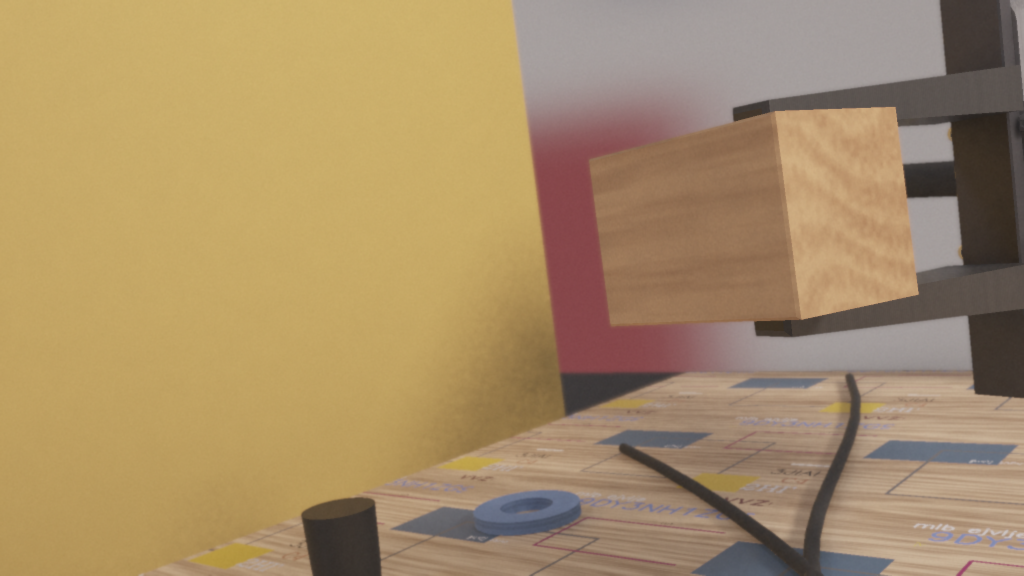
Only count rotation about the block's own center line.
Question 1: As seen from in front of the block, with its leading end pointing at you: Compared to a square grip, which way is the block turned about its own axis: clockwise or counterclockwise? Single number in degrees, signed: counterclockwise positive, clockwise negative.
2.2
